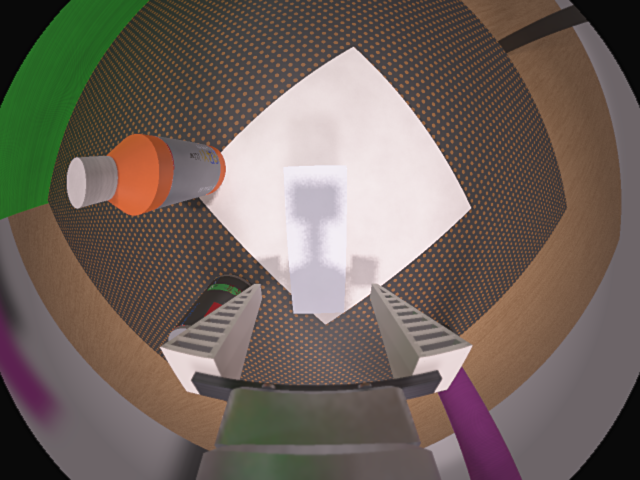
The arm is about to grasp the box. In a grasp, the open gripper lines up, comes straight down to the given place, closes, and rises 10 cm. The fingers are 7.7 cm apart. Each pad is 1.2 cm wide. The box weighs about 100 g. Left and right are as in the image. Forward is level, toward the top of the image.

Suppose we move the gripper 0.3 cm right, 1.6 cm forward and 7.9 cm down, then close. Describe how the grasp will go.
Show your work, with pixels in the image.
Open fingertips: (280, 236) and (356, 236)
Their height above the table: 2.7 cm
Way in: clear.
The fingers overlap it by 3.2 cm from their tips.
Width at the pads: 5.0 cm
Once gripped, the pads press on it head-on.
Weight: about 100 g
Center of mass: (316, 237), 0.2 cm horizontally from the middle of where it's gripped
The pads can hold that.
Answer: It's held firmly, and lifts cleanly.

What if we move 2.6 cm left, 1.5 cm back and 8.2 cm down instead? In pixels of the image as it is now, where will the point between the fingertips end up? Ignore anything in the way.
(291, 264)

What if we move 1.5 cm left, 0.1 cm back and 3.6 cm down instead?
(297, 270)

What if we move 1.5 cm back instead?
(316, 309)

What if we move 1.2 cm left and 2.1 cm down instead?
(300, 278)

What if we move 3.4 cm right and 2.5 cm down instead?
(358, 275)

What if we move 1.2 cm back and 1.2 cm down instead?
(316, 296)

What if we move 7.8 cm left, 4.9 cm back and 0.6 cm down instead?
(227, 332)

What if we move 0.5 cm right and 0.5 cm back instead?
(322, 298)
